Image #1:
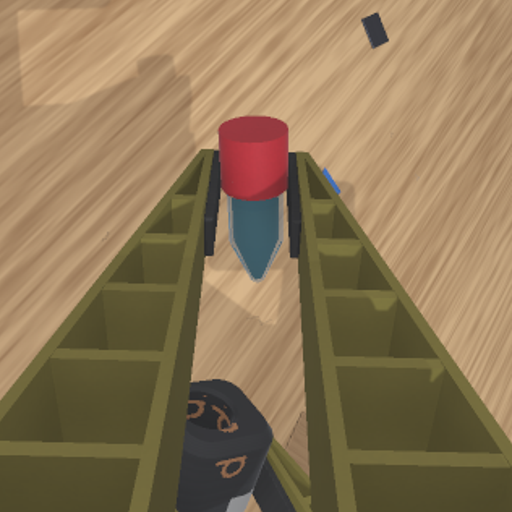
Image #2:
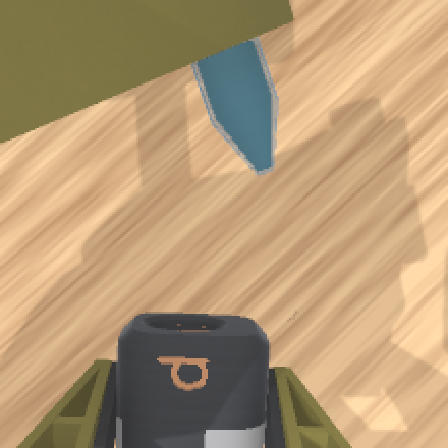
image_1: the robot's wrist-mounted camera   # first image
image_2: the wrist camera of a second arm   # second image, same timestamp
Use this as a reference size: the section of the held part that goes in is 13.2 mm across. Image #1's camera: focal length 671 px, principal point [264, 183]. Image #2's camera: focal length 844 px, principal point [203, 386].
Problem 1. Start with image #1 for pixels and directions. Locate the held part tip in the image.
[257, 278]
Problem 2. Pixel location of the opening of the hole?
[206, 406]
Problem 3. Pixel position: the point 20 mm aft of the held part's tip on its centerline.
[255, 210]
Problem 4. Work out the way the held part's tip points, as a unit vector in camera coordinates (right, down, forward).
[0.02, 0.89, 0.46]
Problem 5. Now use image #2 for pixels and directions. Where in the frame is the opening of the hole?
[184, 322]
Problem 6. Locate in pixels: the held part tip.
[265, 173]
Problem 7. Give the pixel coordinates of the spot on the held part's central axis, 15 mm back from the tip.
[239, 95]
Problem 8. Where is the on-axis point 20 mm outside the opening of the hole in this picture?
[188, 210]
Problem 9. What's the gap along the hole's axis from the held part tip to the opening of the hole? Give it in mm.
26.8 mm
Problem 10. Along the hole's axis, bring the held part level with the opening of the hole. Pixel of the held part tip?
[257, 312]
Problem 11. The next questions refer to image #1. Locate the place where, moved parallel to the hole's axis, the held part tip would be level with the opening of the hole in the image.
[225, 366]
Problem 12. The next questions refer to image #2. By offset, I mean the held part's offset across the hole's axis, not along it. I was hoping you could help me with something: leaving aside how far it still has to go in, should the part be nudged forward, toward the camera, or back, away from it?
forward
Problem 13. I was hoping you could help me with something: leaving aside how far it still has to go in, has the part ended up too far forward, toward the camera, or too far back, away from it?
back
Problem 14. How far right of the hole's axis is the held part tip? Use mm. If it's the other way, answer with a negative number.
+13.9
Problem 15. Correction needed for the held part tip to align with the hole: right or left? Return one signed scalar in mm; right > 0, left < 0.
-13.9
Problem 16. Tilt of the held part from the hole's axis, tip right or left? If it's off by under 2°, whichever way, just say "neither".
right
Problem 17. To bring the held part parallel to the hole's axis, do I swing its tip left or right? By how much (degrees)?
left, 22°
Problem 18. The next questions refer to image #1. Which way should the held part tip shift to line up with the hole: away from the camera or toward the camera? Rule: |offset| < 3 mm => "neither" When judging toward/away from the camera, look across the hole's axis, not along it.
toward
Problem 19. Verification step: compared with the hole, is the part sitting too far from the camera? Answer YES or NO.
YES
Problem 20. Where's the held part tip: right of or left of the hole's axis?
right
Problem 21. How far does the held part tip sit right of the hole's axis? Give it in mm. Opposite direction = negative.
+1.1
